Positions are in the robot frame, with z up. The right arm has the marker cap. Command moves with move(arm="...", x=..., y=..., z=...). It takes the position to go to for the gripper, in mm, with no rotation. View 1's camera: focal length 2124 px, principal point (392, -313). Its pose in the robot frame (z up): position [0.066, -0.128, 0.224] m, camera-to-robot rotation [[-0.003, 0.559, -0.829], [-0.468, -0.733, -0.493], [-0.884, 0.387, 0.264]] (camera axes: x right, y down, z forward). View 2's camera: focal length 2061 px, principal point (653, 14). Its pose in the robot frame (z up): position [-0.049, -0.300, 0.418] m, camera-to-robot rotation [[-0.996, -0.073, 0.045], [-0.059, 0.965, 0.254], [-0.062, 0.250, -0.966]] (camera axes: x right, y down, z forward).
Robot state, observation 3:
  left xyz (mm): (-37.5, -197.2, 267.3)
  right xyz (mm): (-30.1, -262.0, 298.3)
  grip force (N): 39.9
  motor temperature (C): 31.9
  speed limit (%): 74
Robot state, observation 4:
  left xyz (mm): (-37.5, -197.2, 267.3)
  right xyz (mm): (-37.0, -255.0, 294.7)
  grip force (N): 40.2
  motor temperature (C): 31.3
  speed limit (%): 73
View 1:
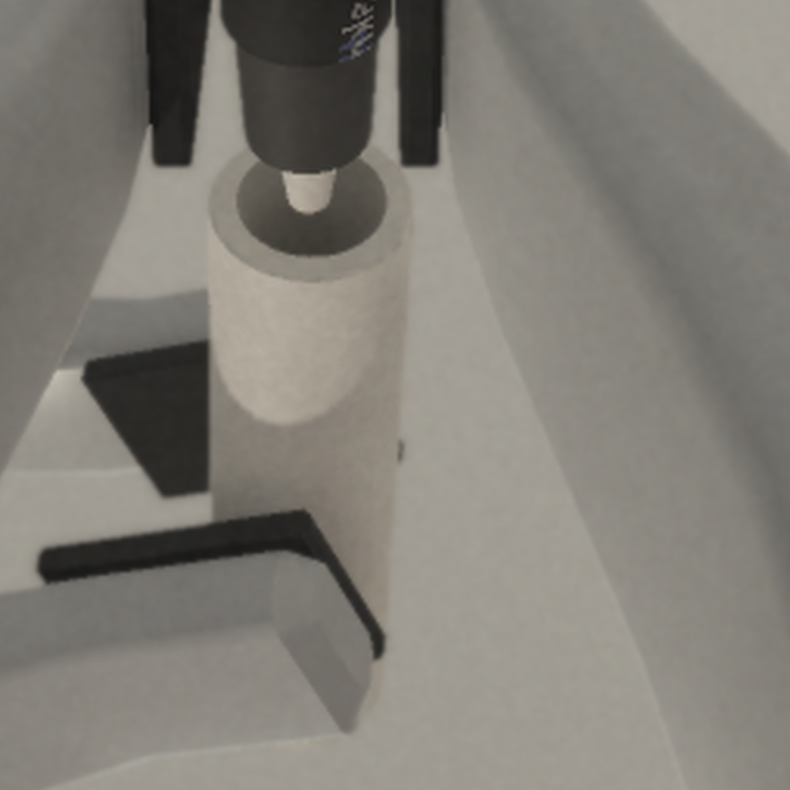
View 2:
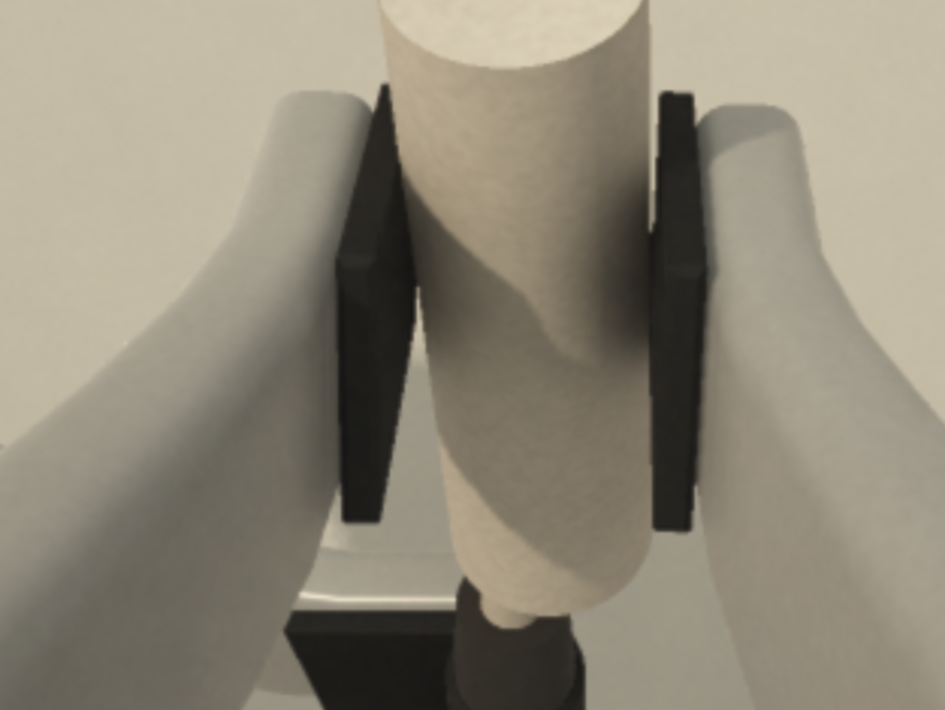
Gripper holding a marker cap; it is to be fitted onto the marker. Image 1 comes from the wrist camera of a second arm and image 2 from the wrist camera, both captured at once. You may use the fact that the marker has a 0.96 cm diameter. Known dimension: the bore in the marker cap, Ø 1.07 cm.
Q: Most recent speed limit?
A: 73%
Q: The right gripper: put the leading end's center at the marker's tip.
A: move(arm="right", x=-33.8, y=-251.7, z=292.9)
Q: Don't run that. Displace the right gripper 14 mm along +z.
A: move(arm="right", x=-37.0, y=-255.0, z=308.7)
